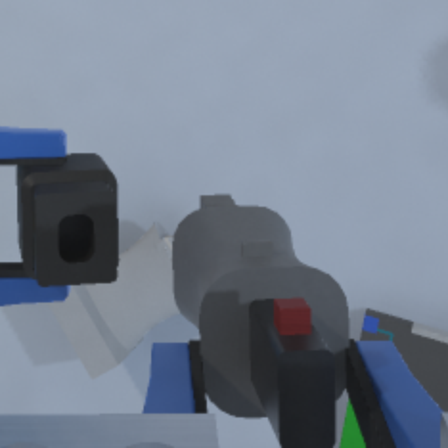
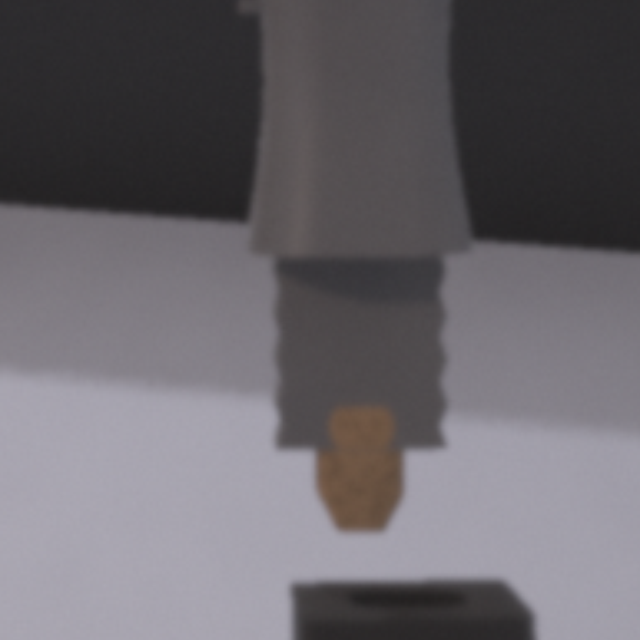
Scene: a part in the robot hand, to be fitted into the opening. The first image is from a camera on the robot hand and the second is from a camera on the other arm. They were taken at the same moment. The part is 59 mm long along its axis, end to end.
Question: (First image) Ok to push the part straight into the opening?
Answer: No. Tilt the part's rear end 5 deg to the right, pivoting on its tip. Shift the part 19.2 mm to the left and 1.5 mm toward the bottom of the picture. Then guide it straight in.
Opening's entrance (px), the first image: (76, 238)
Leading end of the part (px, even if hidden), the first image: (210, 226)
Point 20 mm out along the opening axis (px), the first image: (93, 280)
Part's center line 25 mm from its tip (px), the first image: (240, 279)
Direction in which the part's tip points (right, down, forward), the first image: [-0.03, -0.03, 1.00]
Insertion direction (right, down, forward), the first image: [-0.12, -0.02, 0.99]
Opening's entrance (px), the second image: (407, 598)
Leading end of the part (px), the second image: (360, 528)
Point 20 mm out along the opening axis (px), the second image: (396, 260)
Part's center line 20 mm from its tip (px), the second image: (356, 243)
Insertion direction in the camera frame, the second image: [0.02, 1.00, -0.05]
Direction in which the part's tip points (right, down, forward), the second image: [0.02, 1.00, 0.05]
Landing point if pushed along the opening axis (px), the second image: (360, 544)
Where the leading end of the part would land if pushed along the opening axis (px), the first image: (208, 224)

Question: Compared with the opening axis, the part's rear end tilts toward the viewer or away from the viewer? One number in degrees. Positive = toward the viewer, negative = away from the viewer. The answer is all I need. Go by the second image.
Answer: 5
